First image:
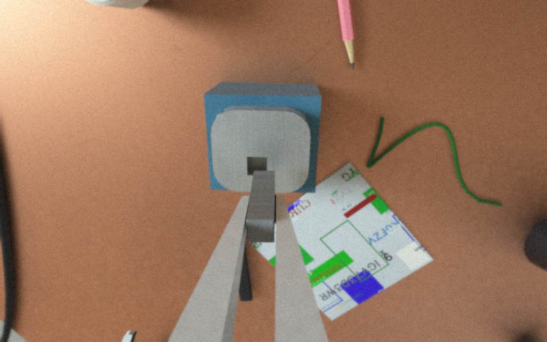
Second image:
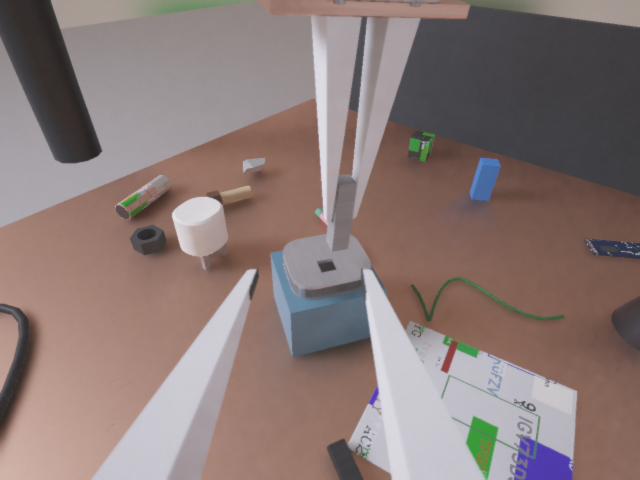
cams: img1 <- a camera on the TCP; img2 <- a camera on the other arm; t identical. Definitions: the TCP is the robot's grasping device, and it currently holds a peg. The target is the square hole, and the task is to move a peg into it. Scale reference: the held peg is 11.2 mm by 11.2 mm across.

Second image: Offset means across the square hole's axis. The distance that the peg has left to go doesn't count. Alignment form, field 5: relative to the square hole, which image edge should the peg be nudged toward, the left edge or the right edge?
Left edge
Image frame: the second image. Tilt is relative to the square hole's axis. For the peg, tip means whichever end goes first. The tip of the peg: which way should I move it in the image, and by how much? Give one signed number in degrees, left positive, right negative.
-3°
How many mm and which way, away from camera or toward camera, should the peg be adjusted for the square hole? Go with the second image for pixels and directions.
1.3 mm toward the camera.
